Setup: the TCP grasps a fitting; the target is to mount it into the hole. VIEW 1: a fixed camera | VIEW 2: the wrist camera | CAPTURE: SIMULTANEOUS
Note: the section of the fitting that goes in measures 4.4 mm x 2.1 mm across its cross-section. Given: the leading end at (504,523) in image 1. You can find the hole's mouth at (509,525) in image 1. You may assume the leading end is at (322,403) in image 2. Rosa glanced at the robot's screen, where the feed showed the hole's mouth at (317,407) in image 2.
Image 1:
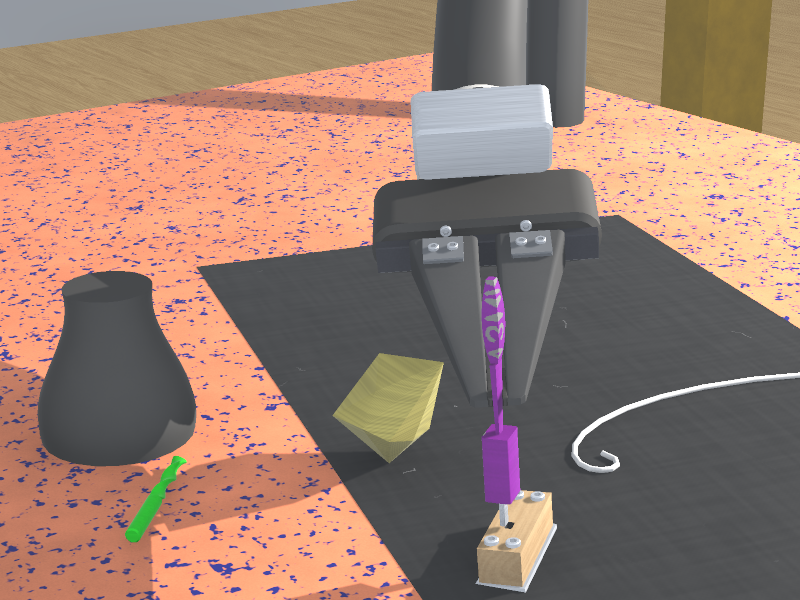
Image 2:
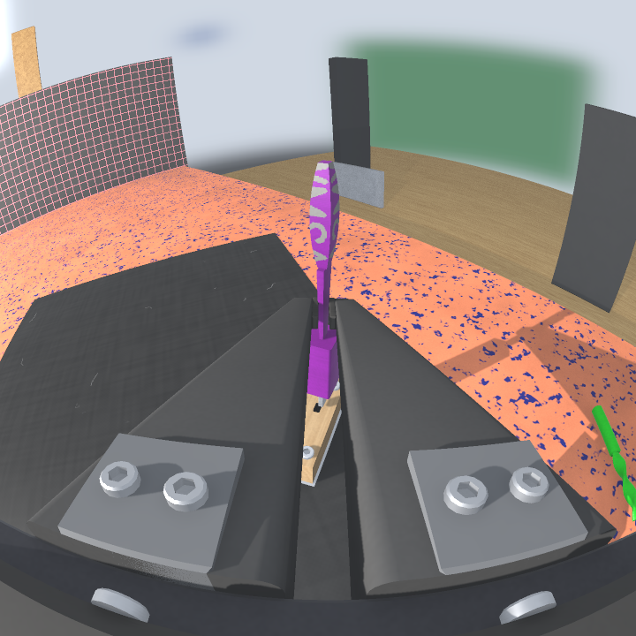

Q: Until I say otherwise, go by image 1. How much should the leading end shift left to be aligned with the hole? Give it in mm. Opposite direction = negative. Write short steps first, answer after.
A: Leading end at (504,523), hole at (509,525)
Gap along the axis ≈ 1.5 mm
Pushed straight in, it lands at (504,527)
Its miss has a component of 5.1 px left
Scale that way ≈ 2.6 px/mm
Offset = 5.1 / 2.6 = 2.0 mm
Answer: -2.0

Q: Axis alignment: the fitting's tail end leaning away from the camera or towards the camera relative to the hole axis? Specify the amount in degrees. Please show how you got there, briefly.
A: If it were straight, the fitting would be seen about 62° from end-on
It's seen about 62° from end-on
Its tail end leans 62 - 62 = 0°
Answer: 0 deg
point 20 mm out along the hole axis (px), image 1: (506,478)
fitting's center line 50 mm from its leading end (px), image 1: (497,404)
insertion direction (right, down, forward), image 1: [0.08, 0.94, 0.33]
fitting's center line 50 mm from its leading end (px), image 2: (323,310)
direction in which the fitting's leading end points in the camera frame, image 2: [0.00, 0.79, 0.61]
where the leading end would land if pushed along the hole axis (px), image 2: (322,405)

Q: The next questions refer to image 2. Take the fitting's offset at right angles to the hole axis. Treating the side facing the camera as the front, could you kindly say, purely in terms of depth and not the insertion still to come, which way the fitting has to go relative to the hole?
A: Toward the front

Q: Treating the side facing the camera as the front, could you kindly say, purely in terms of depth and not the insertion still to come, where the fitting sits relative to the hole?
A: Behind it
